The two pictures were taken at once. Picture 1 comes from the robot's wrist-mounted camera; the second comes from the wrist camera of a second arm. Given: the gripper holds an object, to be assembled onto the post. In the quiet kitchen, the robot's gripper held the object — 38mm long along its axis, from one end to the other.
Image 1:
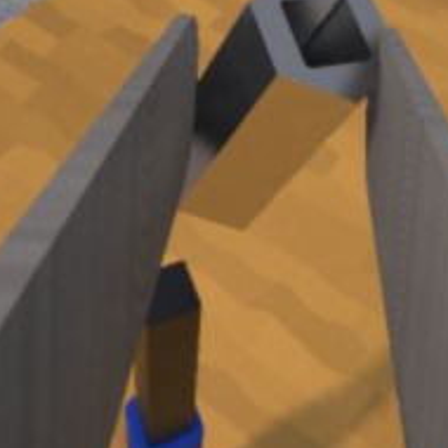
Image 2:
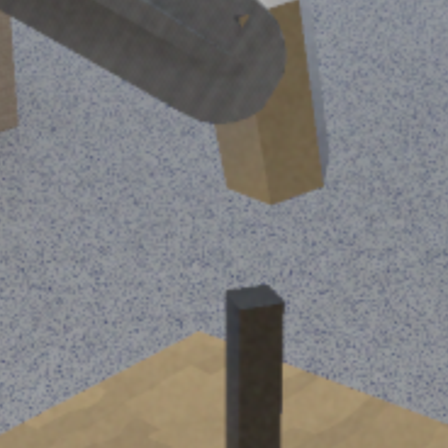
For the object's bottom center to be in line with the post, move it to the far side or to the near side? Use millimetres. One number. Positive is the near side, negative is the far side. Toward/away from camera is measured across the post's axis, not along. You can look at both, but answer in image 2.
-7.6
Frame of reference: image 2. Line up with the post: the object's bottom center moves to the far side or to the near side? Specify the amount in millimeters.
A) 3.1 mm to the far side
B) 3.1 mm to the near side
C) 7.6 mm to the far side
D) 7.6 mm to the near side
C
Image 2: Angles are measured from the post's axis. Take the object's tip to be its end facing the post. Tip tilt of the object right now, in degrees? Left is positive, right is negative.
-9°
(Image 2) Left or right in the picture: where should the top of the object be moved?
Right
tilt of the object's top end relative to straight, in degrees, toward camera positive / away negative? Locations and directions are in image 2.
+17°
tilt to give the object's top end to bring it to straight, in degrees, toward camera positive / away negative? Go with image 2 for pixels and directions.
-17°
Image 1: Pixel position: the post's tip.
[166, 292]
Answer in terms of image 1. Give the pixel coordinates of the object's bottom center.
[221, 167]
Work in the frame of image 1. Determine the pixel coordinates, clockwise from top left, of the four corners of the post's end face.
[130, 278], [184, 258], [203, 307], [147, 328]
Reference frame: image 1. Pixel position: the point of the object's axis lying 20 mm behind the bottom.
[271, 102]
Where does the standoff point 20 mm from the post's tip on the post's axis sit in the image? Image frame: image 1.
[167, 225]
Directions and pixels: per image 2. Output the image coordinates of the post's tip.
[254, 296]
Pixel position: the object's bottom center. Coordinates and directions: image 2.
[278, 171]
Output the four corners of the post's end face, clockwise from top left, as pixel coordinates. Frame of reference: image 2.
[224, 290], [268, 284], [285, 302], [240, 309]
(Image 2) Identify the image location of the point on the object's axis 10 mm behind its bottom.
[271, 126]
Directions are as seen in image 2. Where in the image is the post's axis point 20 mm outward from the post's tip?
[255, 202]
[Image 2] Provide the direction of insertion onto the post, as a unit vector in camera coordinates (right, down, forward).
[-0.03, 0.90, 0.43]
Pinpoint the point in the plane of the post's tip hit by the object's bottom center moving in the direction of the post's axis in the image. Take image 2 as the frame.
[275, 313]
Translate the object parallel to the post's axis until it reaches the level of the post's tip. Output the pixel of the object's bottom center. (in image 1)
[213, 268]
